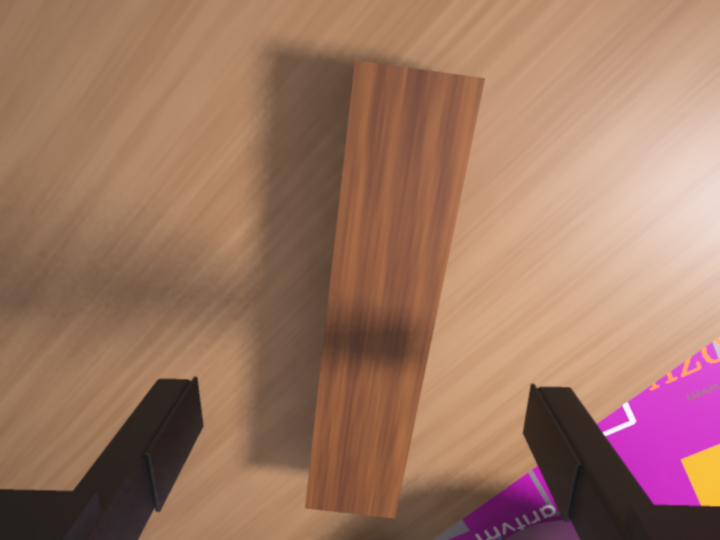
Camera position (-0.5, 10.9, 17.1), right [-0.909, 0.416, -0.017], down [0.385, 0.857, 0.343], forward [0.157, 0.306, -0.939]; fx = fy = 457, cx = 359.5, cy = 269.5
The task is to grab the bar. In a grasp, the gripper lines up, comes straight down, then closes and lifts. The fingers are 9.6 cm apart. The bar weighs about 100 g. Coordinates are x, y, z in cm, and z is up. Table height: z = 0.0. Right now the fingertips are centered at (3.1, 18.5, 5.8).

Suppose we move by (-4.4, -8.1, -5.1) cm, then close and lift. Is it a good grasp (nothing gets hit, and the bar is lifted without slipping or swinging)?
Yes.

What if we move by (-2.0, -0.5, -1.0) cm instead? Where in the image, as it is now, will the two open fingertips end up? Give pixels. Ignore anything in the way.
(259, 347) and (573, 353)

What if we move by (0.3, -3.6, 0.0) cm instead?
(121, 302) and (474, 309)

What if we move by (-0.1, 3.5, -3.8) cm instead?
(281, 408) and (523, 413)

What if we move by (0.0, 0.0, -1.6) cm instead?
(217, 371) and (510, 377)
